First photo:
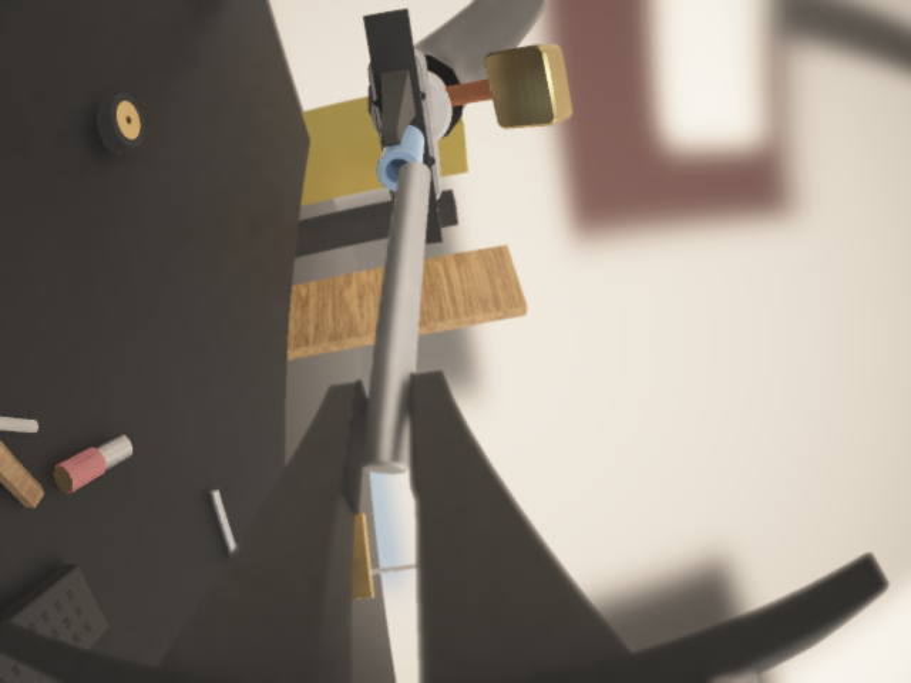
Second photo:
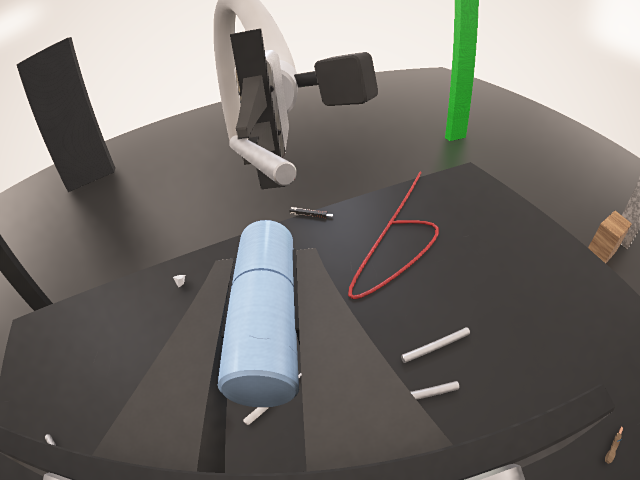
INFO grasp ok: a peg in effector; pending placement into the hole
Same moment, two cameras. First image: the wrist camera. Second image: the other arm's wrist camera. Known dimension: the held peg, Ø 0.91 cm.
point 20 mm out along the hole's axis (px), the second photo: [269, 207]
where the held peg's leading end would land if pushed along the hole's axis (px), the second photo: [284, 216]
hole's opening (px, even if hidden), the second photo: [266, 241]
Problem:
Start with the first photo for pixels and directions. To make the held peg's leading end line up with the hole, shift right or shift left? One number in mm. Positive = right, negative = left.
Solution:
-5
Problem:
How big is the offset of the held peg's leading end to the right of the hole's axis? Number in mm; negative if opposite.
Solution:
5
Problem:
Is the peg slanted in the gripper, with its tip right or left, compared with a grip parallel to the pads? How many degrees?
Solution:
right, 8°
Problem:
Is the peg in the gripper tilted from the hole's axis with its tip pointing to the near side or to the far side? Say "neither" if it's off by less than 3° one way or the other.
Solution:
near side
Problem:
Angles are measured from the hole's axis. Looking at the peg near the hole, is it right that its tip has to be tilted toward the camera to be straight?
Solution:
No
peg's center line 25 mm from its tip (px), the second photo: [265, 160]
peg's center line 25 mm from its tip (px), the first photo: [407, 236]
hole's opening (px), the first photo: [398, 171]
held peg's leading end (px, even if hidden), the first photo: [415, 172]
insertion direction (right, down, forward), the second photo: [0.08, 0.59, -0.80]
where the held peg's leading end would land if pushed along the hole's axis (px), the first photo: [418, 149]
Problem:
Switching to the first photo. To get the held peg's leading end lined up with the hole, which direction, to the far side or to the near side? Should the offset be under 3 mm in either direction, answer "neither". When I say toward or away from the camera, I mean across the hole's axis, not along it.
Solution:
far side
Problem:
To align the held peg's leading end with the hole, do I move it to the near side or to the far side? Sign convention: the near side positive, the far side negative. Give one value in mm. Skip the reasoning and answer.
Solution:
-9
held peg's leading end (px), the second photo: [285, 174]
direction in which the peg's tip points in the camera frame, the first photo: [0.02, -0.88, 0.48]
